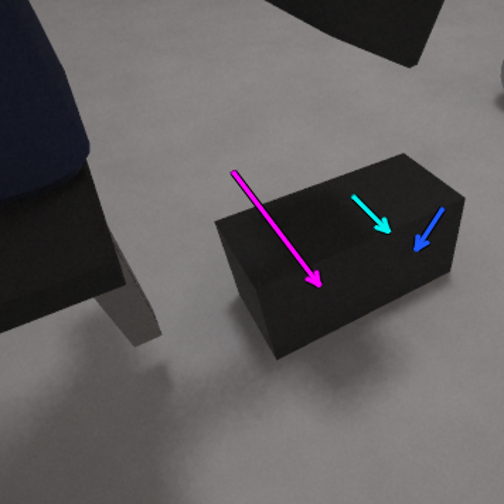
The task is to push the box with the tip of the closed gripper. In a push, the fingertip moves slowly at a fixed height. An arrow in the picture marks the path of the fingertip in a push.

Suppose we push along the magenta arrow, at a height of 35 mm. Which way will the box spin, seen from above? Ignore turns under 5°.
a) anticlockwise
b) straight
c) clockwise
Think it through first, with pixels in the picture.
The push goes from (233, 172) to (318, 284).
In the picture, it goes mostly down.
The center of mass is at (344, 249). Projected to the push's height, it's at (343, 226).
The push's line passes left of the center of mass.
Pushing down, left of the center of mass, turns it counterclockwise.
Answer: a
